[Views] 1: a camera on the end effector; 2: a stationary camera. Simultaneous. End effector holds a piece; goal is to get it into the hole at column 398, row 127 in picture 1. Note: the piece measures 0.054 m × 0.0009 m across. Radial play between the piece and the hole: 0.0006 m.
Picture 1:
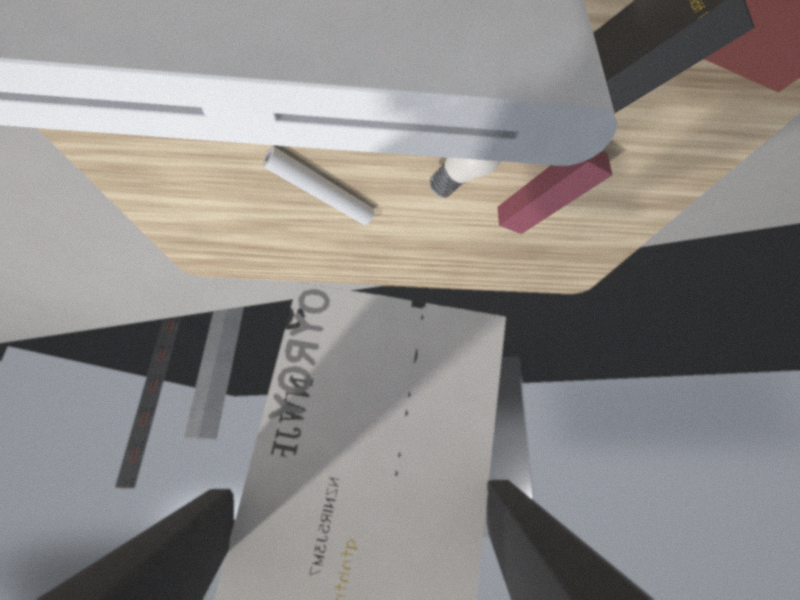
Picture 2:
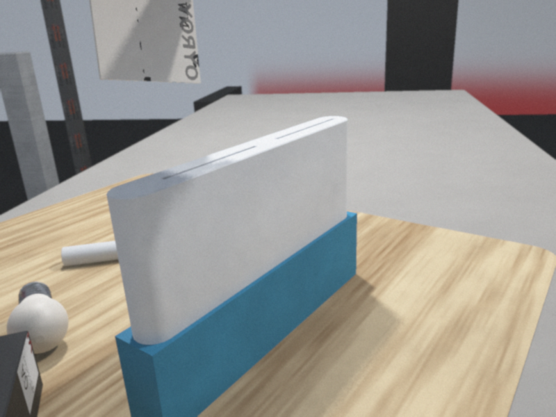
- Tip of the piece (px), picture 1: (400, 299)
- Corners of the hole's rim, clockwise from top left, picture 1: (275, 113), (517, 132), (514, 139), (277, 121)
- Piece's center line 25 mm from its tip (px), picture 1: (382, 397)
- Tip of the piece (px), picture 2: (155, 81)
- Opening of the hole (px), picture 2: (213, 160)
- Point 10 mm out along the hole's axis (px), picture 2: (211, 136)
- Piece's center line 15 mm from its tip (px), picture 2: (151, 43)
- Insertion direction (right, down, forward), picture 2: [0.05, 0.93, 0.36]
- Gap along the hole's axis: 31 mm
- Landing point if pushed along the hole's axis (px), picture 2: (165, 155)
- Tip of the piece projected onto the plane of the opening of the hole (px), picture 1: (403, 199)

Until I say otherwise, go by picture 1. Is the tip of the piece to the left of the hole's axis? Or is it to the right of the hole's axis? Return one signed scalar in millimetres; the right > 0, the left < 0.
2

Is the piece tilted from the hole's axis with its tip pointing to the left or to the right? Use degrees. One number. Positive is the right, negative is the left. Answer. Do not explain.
8

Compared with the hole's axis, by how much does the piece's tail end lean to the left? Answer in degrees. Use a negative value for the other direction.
8

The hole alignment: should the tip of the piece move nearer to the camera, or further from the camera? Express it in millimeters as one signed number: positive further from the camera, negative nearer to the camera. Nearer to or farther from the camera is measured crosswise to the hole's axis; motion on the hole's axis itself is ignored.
-26

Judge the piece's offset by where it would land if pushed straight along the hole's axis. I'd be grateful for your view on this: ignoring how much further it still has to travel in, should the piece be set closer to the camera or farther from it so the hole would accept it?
closer

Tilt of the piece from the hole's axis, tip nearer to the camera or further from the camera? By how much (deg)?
7° nearer

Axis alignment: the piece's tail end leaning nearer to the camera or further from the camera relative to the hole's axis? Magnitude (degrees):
7° further

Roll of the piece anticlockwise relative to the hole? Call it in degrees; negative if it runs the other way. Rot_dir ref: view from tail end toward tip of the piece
3
